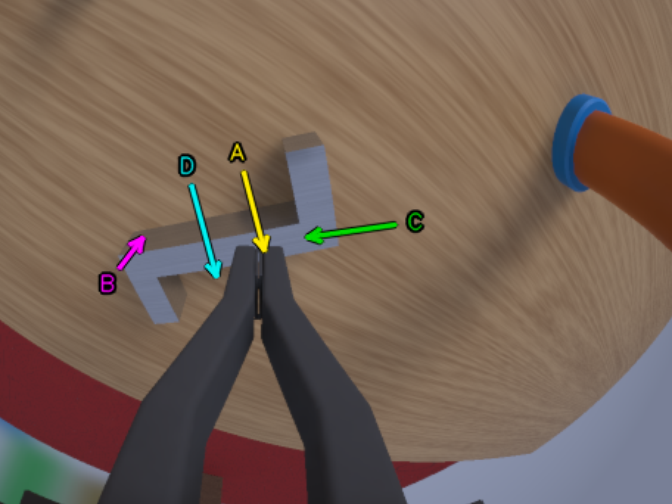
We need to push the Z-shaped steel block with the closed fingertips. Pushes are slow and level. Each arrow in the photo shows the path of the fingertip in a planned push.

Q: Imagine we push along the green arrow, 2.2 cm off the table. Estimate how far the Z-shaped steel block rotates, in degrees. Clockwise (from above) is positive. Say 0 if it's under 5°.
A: 0
